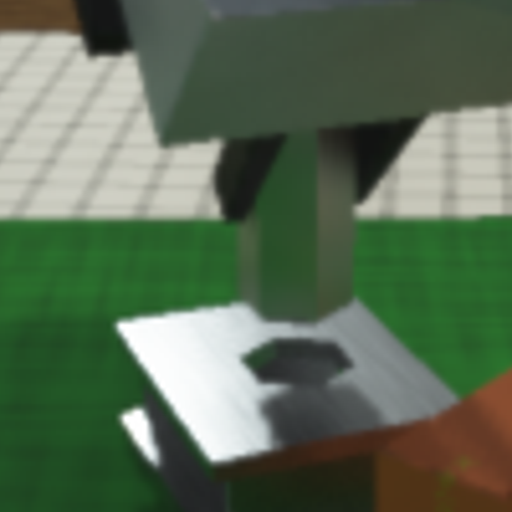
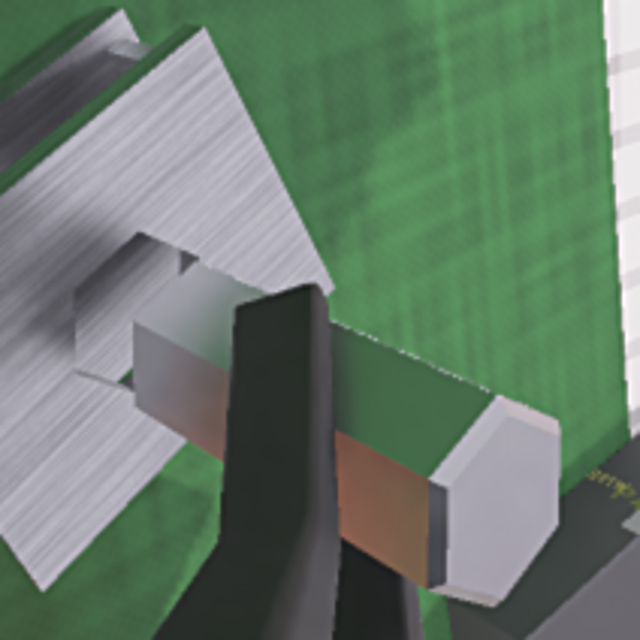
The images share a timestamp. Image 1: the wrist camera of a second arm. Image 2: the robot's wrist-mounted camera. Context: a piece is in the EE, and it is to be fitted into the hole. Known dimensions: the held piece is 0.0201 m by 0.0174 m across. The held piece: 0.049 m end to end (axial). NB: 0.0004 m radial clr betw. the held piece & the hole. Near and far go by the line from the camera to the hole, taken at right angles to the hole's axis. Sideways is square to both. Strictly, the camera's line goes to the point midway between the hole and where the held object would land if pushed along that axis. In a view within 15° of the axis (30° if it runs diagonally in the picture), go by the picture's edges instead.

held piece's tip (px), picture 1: [296, 305]
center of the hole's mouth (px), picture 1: [296, 361]
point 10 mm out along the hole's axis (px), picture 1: [296, 309]
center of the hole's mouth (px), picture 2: [139, 313]
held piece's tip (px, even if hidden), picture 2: [190, 341]
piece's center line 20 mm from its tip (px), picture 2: [300, 399]
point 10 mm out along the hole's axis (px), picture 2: [186, 338]
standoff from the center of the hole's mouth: 10.8 mm
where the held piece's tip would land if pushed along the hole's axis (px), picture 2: [139, 313]
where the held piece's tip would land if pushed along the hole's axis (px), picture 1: [297, 361]
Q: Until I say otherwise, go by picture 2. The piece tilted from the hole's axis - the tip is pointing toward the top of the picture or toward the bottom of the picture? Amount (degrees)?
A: 0 degrees
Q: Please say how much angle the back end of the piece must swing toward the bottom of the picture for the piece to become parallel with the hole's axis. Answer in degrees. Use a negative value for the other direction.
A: 0
